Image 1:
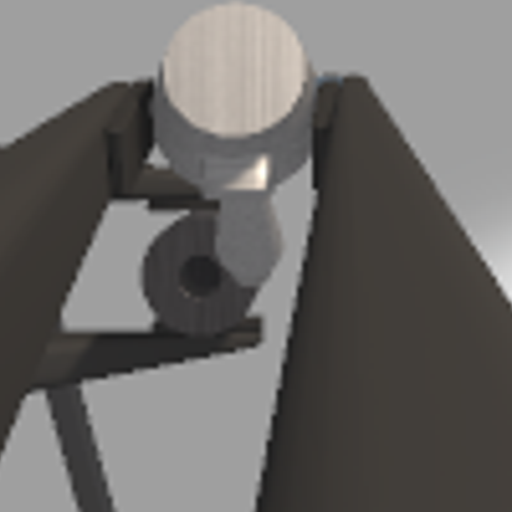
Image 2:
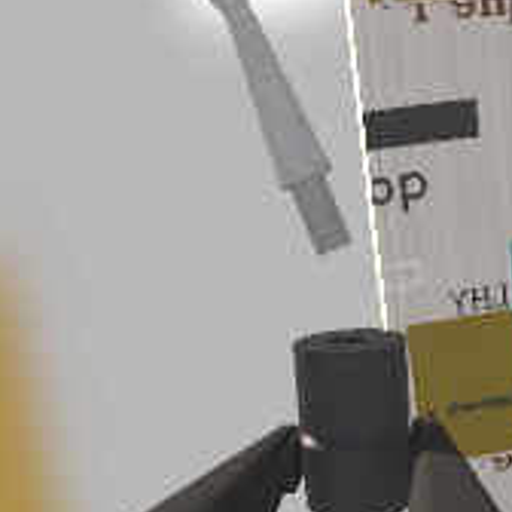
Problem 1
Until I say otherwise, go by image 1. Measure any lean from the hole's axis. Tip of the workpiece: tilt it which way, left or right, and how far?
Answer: 3° to the right

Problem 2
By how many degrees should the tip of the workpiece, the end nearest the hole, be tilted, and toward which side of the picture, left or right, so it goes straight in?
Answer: 3° to the right

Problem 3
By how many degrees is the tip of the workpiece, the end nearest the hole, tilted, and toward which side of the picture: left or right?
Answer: 3° to the left

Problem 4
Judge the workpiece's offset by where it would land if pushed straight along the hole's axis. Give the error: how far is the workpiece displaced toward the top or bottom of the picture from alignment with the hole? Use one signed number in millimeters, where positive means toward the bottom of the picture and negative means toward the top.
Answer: -2 mm

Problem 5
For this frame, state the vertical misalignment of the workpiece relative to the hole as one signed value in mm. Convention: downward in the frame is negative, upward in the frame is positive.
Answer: +2 mm

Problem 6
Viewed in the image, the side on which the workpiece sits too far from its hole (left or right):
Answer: Right

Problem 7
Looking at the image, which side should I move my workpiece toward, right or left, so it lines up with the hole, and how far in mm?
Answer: Left, 7 mm

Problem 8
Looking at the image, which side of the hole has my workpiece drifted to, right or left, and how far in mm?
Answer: Right, 7 mm

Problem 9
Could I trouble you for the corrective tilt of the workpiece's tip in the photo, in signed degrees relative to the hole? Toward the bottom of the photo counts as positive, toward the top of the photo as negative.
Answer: -20°
